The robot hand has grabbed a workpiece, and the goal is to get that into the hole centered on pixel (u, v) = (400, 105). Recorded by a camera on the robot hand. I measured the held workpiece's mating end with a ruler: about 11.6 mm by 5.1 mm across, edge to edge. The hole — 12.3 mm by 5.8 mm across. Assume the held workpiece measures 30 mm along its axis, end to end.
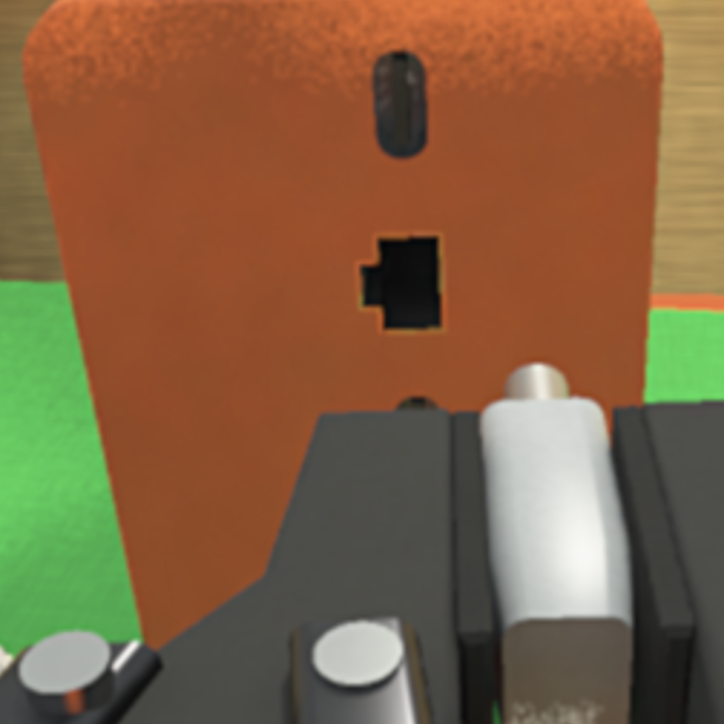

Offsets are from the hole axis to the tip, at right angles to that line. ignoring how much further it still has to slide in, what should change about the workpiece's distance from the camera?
make it closer

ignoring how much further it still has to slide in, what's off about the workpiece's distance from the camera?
it's too far

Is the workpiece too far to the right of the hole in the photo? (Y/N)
Y

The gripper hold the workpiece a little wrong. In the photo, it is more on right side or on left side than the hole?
Right side

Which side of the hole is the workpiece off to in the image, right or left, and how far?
Right, 11.5 mm
